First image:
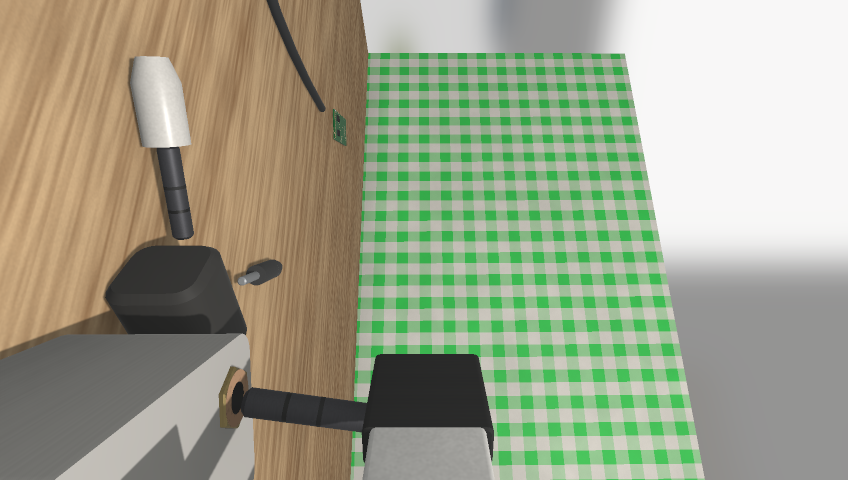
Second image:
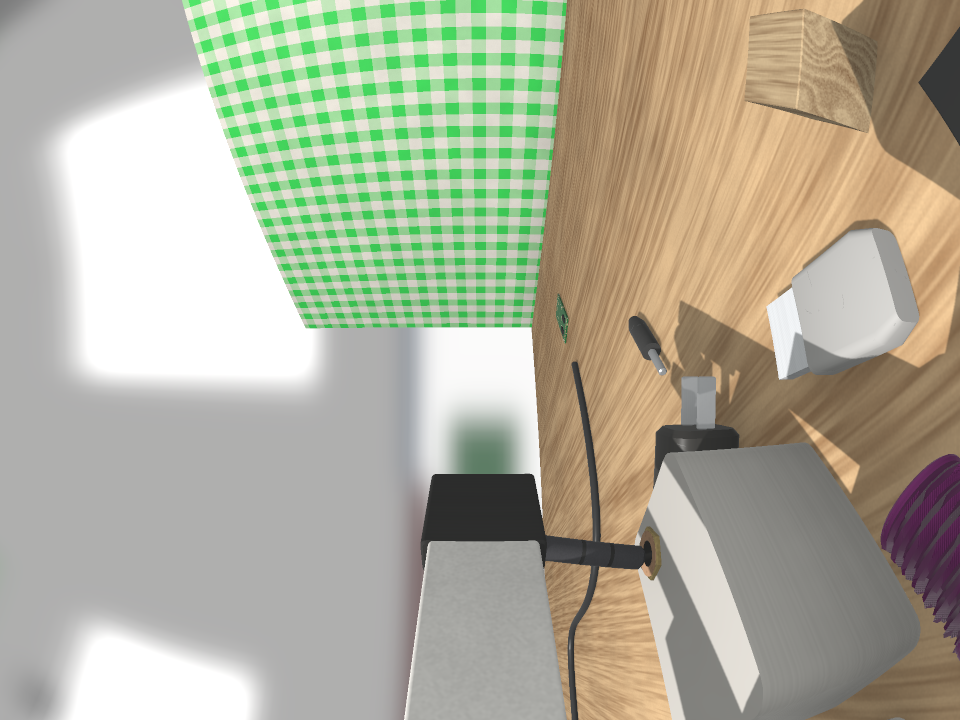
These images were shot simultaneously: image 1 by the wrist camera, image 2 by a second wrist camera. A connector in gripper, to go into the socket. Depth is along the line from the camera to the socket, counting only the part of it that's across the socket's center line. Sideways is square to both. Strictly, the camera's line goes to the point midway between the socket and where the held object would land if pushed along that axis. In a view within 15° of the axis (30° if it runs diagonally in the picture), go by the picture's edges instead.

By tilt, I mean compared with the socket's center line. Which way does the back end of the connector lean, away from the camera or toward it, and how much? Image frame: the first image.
Away from the camera, 8 degrees.

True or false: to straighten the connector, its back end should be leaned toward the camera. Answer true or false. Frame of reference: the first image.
true

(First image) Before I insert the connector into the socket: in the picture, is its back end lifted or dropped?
Dropped

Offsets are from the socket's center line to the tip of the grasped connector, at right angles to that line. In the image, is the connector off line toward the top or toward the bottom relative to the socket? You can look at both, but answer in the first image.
Toward the bottom

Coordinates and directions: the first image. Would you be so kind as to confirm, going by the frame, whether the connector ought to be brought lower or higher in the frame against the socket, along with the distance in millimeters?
Higher, 0.8 mm

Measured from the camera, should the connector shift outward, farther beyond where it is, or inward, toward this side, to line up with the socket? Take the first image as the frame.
Outward
